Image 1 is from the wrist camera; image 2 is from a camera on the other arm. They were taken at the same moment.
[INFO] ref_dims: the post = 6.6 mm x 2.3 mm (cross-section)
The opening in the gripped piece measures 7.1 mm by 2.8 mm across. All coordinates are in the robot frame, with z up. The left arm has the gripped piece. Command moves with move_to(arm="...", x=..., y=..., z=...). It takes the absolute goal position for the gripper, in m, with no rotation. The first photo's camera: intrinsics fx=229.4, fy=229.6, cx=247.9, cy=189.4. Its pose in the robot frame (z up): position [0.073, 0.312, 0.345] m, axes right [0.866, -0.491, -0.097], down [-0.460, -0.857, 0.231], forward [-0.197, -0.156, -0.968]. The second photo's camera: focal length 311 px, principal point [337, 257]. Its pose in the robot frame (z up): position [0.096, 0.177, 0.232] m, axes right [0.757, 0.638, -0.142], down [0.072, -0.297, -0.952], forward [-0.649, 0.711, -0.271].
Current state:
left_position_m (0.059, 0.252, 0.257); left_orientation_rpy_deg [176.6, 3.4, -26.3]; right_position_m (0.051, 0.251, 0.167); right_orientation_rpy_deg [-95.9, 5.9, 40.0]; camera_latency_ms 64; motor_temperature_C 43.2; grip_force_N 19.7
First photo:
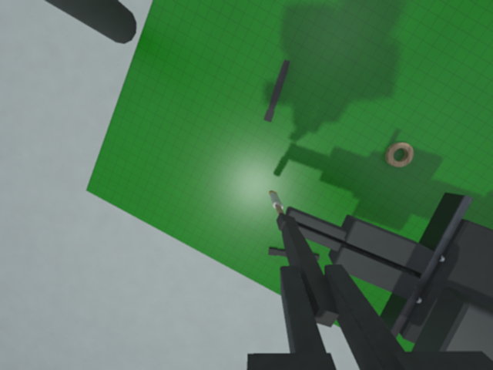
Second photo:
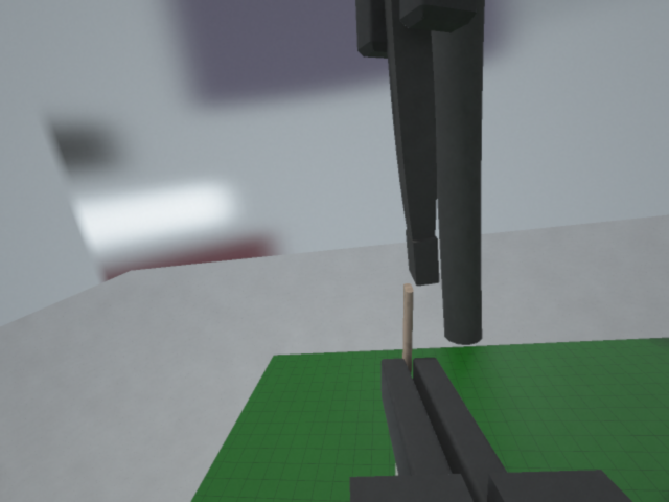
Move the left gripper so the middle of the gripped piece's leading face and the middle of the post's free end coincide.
move_to(arm="left", x=0.057, y=0.246, z=0.255)
